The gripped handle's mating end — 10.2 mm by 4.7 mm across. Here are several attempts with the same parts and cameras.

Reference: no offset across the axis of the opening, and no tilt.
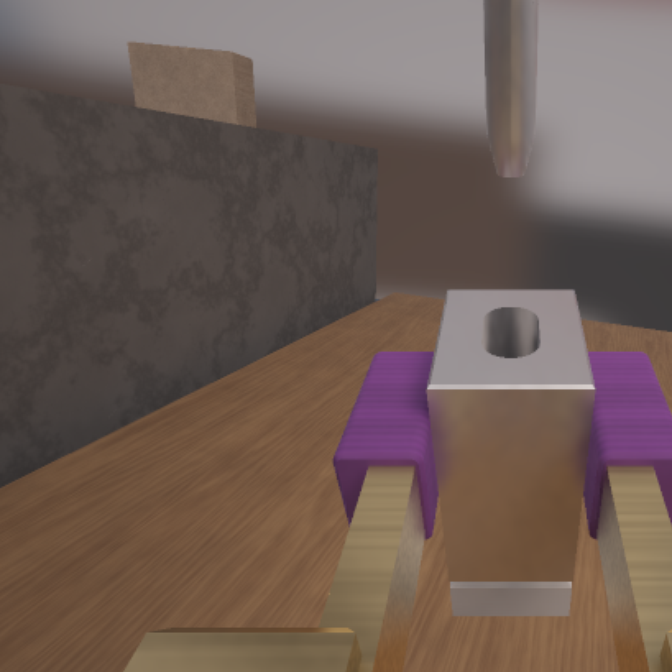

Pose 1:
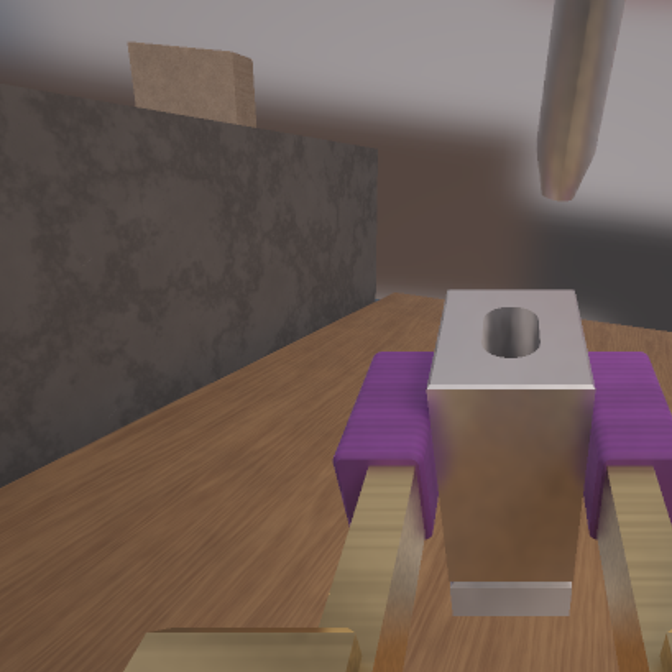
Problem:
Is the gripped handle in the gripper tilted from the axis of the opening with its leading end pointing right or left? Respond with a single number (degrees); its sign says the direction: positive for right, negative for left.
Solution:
-6
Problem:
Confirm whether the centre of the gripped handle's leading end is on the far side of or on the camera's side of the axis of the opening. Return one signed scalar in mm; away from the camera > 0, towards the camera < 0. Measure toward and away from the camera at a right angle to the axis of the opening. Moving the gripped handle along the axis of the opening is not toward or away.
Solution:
-10.8
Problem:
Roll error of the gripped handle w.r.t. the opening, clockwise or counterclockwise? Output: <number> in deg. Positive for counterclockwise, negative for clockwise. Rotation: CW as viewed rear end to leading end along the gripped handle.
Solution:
-5
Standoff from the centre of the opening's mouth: 20.7 mm

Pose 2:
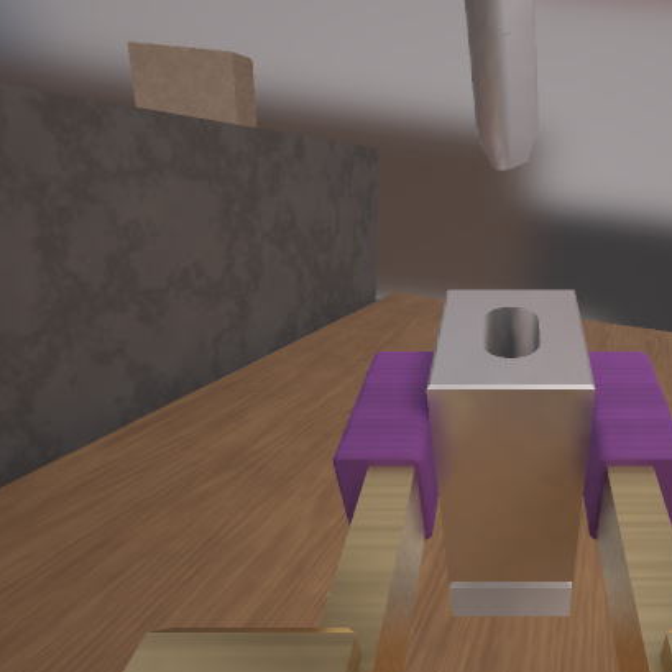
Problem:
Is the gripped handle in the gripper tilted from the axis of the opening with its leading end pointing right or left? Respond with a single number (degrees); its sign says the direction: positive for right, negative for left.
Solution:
4
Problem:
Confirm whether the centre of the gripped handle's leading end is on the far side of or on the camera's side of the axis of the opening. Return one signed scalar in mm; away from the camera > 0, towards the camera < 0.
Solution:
14.6
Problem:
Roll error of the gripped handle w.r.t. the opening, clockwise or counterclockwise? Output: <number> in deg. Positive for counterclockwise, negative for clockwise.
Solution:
-33
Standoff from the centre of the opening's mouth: 16.4 mm

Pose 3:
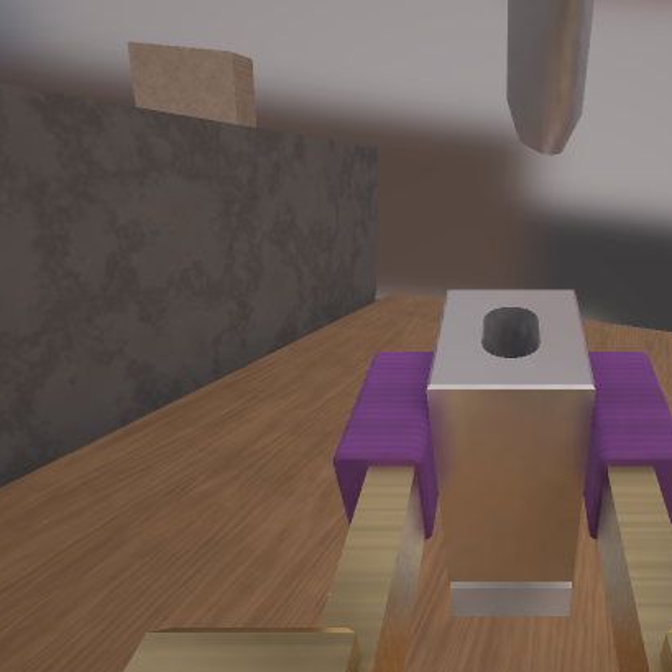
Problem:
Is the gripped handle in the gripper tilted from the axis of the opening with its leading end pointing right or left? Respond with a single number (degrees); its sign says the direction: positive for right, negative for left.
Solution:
-2
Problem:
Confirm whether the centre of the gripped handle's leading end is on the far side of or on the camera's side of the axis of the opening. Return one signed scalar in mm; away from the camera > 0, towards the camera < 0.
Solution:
4.4
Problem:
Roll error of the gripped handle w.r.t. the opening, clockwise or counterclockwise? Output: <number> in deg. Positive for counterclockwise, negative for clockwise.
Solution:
33
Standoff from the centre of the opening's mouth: 20.8 mm

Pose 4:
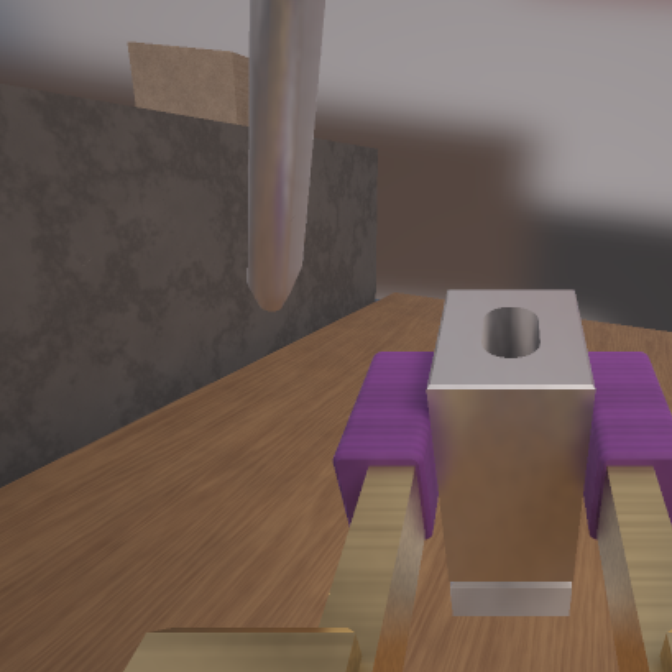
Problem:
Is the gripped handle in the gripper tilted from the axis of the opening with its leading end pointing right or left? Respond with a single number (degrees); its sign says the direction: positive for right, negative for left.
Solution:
-17
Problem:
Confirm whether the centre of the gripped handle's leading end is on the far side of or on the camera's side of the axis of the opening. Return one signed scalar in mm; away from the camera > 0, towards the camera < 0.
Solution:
13.8
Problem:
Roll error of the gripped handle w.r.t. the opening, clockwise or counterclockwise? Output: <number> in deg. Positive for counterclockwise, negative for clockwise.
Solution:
-1
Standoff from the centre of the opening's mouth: 1.5 mm
